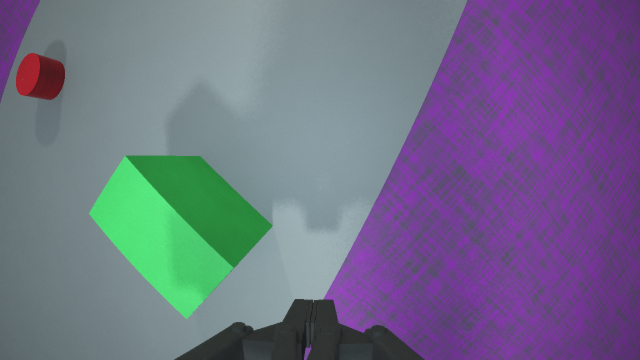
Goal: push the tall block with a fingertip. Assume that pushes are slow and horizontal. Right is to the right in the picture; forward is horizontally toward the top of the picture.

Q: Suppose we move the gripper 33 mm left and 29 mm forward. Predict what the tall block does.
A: It slides, and turns counterclockwise by about 10° (seen from above).
